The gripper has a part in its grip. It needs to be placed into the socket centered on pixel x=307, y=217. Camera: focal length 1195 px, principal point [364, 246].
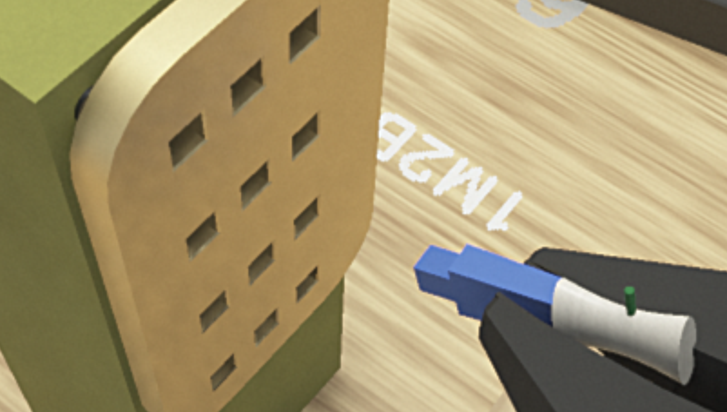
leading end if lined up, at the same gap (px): [419, 297]
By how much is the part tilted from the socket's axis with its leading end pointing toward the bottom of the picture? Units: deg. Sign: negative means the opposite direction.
+15
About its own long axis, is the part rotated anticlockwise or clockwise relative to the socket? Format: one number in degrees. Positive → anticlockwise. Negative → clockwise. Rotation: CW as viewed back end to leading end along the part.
-3
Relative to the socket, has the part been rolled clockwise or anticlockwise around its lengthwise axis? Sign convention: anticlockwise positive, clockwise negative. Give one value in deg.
-3
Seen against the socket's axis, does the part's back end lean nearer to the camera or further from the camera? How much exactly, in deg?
15 degrees nearer
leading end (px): [424, 267]
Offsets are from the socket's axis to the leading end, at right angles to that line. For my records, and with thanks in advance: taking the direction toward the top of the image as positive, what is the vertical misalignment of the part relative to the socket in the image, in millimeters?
+4.1 mm
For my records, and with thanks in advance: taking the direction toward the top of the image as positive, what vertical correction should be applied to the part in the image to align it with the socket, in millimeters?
-4.1 mm
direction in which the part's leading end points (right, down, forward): [-0.82, -0.26, 0.51]
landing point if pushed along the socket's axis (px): [306, 185]
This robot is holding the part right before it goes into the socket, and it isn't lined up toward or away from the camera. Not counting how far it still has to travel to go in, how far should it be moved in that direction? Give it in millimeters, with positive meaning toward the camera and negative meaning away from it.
-8.2 mm
